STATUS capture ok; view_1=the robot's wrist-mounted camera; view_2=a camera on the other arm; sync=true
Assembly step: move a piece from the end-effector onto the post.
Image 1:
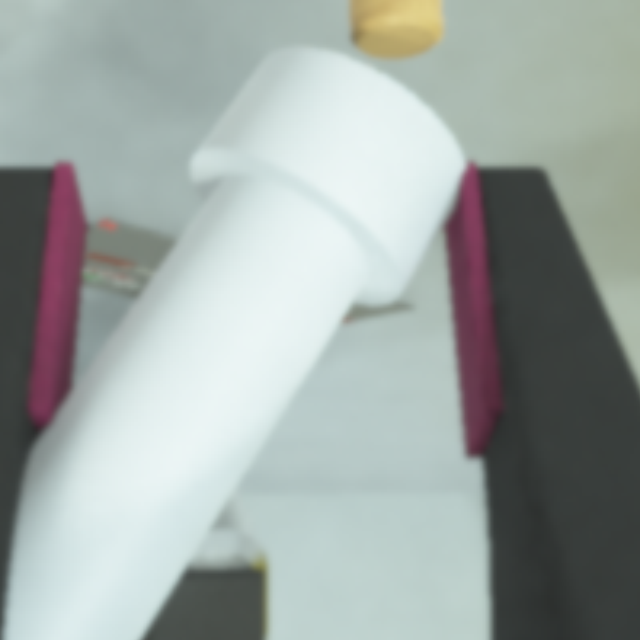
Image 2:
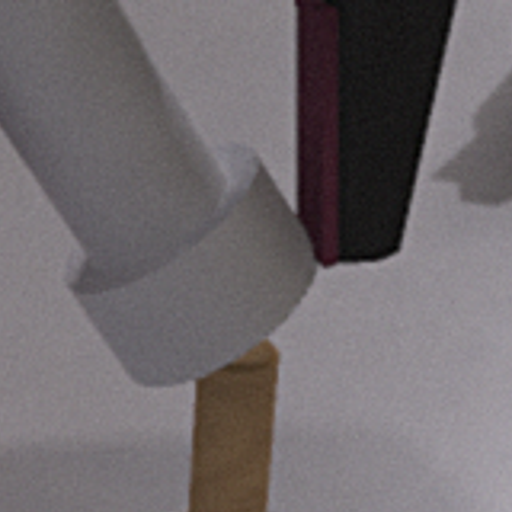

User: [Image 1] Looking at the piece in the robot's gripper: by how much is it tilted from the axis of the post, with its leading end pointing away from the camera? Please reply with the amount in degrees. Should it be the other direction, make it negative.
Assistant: 11
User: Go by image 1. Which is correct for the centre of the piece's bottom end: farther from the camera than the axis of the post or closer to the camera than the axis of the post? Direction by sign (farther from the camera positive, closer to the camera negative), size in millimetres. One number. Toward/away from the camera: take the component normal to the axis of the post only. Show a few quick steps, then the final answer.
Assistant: Image 1: leading end at [361, 128], post at [397, 42]
Image 2: leading end at [222, 314], post at [238, 347]
Let g be the gap along the axis, d the offset away from image 1's camera, and s the offset to the right in image 1
s ≈ -3.1 mm
In image 1 it looks 6.5 mm out along the axis: 0.9 g + 0.43 d + 0.01 s = 6.5
In image 2 it looks 2.6 mm out along the axis: 0.89 g - 0.43 d + 0.16 s = 2.6
Solving: g = 5.4 mm, d = 3.9 mm
Final answer: 3.9
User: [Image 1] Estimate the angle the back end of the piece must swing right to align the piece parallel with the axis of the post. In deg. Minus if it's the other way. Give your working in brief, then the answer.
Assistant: Leading end at [361, 128]
30 mm back along its center line: [149, 445]
If it were straight, that would be at [380, 516]
The difference has a component of 221.9 px left
At about 13.95 px/mm, that's 221.9 / 13.95 = 15.9 mm
Its back end leans asin(15.9 / 30) = 32° that way, so its leading end points right
Final answer: 32
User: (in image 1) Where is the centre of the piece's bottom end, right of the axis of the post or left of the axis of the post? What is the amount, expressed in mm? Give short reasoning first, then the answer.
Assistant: Leading end at [361, 128], post at [397, 42]
Gap along the axis ≈ 5.4 mm
Pushed straight on, it lands at [358, 66]
Its miss has a component of 39.3 px left
Scale that way ≈ 12.72 px/mm
Offset = 39.3 / 12.72 = 3.1 mm
Final answer: 3.1 mm left
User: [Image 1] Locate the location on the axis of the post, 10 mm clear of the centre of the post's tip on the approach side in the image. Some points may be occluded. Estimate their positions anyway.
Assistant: [404, 163]
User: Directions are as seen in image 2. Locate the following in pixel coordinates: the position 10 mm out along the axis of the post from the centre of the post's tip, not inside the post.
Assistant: [246, 240]
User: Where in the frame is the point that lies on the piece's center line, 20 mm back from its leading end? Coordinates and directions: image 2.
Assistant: [98, 125]
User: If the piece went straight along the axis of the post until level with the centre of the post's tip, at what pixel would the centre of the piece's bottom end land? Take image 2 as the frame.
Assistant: [219, 371]
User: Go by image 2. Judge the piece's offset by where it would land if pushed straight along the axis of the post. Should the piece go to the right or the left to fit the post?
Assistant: It should go to the right.
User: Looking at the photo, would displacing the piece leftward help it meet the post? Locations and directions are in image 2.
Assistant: No
